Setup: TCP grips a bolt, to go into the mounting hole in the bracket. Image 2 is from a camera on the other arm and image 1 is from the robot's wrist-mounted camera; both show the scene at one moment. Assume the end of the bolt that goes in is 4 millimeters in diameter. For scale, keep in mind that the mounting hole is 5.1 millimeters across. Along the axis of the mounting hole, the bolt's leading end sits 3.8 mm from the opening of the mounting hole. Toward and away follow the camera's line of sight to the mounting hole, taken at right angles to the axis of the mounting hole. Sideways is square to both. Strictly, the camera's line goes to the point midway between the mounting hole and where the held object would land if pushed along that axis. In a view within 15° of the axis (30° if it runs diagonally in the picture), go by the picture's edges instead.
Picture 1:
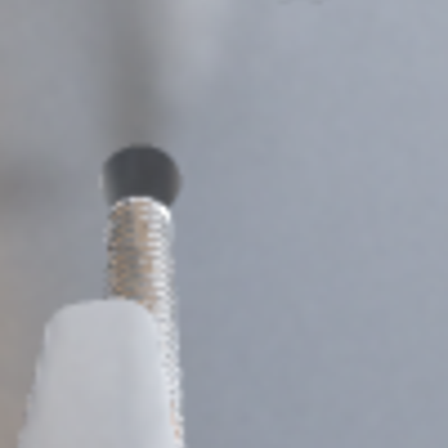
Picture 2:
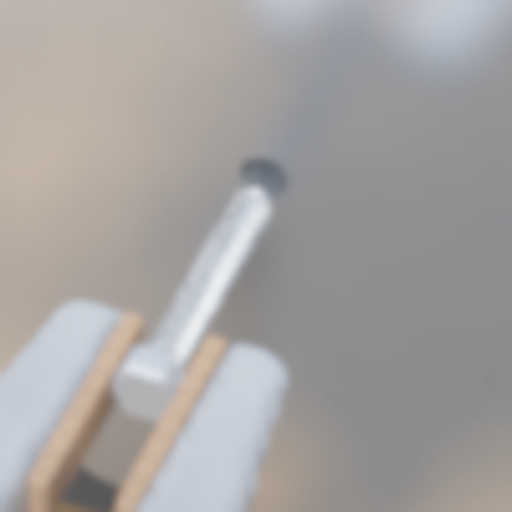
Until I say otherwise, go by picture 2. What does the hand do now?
It's lined up and straight, so guide it straight in.
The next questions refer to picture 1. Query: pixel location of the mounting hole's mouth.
(140, 181)
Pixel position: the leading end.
(139, 223)
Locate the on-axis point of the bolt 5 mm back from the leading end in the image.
(140, 276)
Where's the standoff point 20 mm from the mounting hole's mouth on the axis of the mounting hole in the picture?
(147, 407)
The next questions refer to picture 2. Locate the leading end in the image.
(253, 203)
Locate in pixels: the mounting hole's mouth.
(264, 178)
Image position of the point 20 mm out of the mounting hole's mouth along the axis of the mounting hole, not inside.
(192, 303)
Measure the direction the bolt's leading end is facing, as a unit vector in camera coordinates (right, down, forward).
[0.30, -0.62, 0.73]
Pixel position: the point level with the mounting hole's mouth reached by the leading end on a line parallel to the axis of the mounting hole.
(267, 180)
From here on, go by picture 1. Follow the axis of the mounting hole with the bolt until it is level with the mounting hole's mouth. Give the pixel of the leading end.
(137, 186)
